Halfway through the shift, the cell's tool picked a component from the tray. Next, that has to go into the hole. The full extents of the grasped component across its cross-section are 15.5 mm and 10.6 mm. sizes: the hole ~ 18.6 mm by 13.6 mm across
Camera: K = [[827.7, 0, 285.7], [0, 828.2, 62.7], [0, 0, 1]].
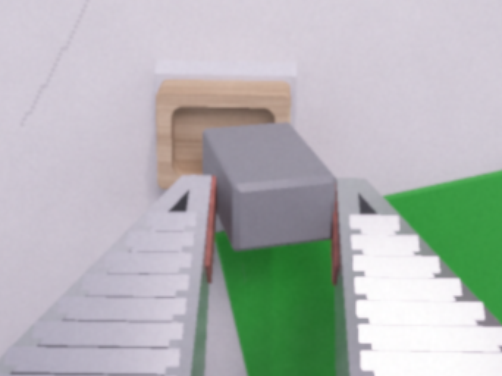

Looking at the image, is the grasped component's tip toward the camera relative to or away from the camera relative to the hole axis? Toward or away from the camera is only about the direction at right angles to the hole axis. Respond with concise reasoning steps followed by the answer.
Tip at [246, 152], hole at [223, 142]
Gap along the axis ≈ 5.7 mm
Pushed straight in, it lands at [247, 139]
Its miss has a component of 6.1 px toward the camera
Scale that way ≈ 5.18 px/mm
Offset = 6.1 / 5.18 = 1.2 mm
Final answer: toward

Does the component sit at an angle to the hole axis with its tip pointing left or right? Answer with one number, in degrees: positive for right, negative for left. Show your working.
Tip at [246, 152]
20 mm back along its center line: [276, 200]
If it were straight, that would be at [240, 204]
The difference has a component of 35.6 px right
At about 6.65 px/mm, that's 35.6 / 6.65 = 5.4 mm
Its rear end leans asin(5.4 / 20) = 16° that way, so its tip points left
Final answer: -16

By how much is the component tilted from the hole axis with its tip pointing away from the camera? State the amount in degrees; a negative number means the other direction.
3
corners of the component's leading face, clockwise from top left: [206, 131], [284, 125], [284, 172], [206, 179]
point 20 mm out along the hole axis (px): [214, 190]
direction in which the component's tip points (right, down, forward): [-0.28, -0.26, 0.92]
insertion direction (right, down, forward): [-0.01, -0.28, 0.96]
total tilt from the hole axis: 16 degrees
